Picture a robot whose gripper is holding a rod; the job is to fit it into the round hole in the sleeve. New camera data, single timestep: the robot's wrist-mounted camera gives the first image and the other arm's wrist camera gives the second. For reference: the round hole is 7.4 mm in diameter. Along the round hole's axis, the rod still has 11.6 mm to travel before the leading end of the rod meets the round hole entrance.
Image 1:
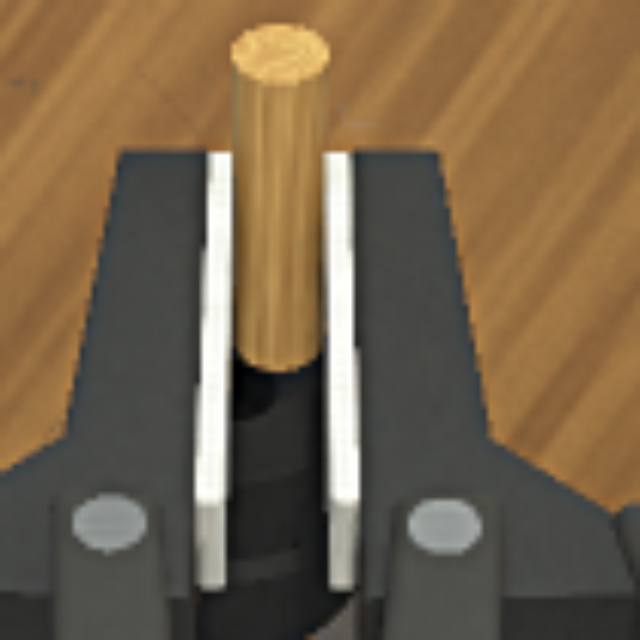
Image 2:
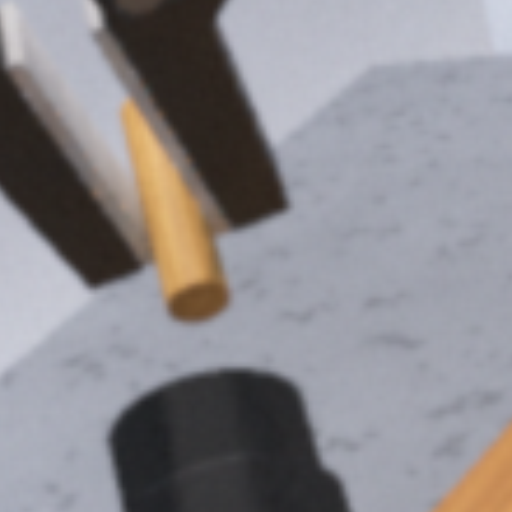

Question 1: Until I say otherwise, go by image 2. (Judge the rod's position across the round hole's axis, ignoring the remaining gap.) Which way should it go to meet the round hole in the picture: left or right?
Left
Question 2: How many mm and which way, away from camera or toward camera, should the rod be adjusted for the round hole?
6 mm away from the camera.
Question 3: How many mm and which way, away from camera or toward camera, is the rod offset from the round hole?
6 mm toward the camera.
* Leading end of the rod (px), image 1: (278, 340)
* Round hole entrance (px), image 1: (234, 389)
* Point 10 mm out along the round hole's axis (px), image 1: (235, 309)
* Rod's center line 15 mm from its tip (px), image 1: (279, 200)
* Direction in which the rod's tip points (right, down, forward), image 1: [-0.02, 0.87, 0.49]
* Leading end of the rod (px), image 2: (198, 302)
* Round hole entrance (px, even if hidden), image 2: (206, 425)
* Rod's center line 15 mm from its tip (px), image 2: (172, 199)
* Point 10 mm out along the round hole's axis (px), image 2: (187, 348)
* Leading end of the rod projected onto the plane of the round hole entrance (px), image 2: (221, 393)
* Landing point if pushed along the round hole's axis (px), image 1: (275, 433)
